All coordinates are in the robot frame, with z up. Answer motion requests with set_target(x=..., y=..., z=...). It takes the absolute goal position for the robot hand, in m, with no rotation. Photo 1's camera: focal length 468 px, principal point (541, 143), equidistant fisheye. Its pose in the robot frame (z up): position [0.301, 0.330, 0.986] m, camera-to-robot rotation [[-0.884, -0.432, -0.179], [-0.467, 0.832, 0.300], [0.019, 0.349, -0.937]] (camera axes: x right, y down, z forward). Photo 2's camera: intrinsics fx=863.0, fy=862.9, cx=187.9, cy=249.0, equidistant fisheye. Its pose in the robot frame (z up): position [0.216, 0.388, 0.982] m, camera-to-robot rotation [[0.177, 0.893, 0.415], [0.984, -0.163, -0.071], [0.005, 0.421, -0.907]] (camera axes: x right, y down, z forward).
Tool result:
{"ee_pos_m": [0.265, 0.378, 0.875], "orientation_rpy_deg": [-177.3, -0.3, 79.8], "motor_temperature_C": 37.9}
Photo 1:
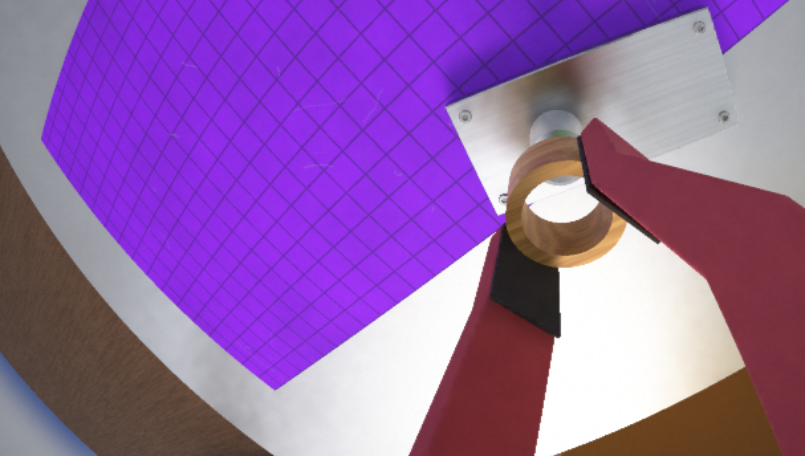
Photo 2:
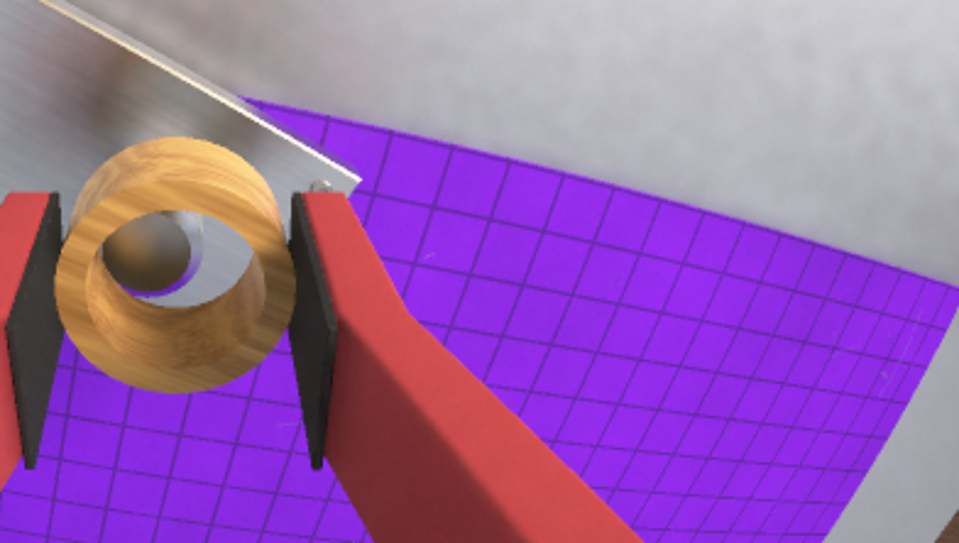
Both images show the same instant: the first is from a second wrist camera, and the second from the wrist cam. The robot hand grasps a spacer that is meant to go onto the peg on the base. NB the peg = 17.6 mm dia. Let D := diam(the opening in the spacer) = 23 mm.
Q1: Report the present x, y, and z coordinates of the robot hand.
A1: [0.265, 0.378, 0.875]
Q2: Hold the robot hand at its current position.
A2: set_target(x=0.265, y=0.378, z=0.875)
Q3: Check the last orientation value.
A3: [-177.3, -0.3, 79.8]
